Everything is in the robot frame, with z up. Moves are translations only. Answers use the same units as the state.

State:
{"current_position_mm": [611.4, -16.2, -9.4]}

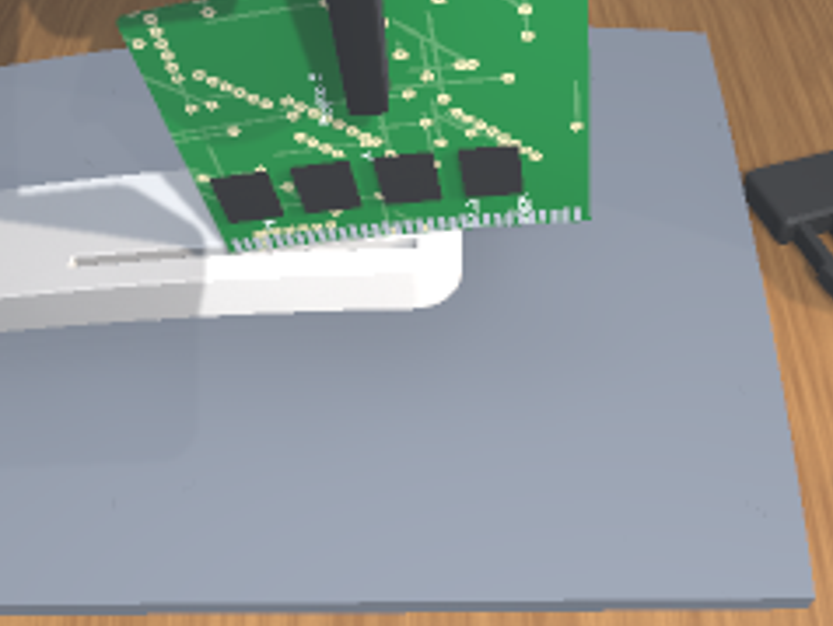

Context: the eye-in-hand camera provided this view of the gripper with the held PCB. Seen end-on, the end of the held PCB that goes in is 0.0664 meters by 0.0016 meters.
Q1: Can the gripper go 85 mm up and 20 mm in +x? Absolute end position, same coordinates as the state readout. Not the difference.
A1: [631.4, -16.2, 75.6]

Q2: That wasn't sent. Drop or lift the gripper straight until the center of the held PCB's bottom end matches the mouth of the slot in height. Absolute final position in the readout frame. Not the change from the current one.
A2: [611.4, -16.2, -12.7]
